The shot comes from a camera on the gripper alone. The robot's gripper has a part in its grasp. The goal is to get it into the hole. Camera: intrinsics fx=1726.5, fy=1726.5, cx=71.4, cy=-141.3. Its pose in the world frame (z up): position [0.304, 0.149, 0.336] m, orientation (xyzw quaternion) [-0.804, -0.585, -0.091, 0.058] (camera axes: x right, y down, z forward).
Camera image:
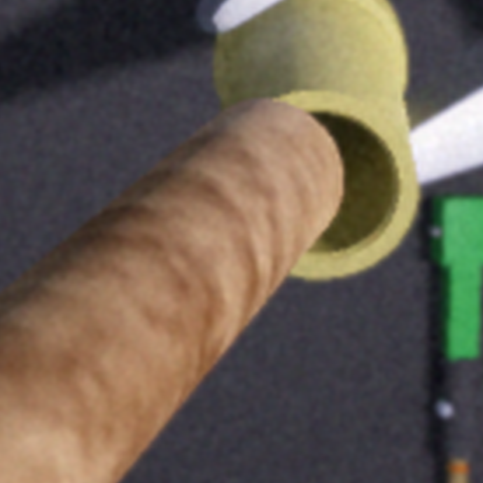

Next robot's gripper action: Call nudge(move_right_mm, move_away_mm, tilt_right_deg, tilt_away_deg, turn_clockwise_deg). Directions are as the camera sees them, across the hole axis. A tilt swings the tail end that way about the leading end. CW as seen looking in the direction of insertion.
nudge(4.7, 3.2, 17, 6, 0)
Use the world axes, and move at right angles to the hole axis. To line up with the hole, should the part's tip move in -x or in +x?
+x
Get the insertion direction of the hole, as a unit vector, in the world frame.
[-0.11, 0.37, -0.92]
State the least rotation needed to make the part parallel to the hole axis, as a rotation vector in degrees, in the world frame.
[-14, 9, 5]
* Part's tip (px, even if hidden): (273, 167)
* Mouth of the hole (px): (316, 185)
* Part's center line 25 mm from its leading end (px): (201, 240)
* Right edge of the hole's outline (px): (394, 185)
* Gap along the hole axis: 2.1 mm
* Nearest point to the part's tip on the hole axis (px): (316, 193)
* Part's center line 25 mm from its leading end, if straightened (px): (274, 269)
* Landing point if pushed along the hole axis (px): (273, 160)
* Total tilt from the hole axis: 18°
